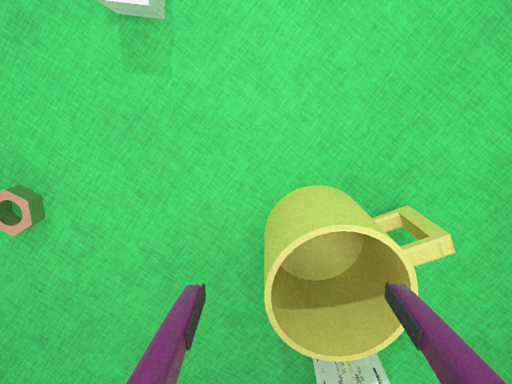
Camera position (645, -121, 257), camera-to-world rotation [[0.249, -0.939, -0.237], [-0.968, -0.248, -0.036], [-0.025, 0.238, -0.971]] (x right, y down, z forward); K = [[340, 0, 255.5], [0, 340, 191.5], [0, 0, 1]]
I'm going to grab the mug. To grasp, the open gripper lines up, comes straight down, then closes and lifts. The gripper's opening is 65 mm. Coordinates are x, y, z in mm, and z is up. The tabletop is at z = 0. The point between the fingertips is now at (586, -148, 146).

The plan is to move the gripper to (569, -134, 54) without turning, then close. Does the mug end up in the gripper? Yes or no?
Yes
